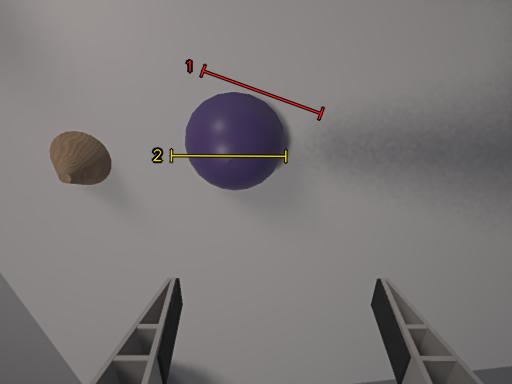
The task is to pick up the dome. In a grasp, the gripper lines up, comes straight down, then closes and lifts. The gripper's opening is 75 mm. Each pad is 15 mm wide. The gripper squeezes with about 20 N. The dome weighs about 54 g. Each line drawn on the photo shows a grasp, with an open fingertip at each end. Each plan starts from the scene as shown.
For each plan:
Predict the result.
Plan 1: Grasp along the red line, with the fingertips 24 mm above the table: The fingers miss it, and close on air.
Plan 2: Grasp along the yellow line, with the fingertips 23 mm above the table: It slips out of the fingers as they lift.
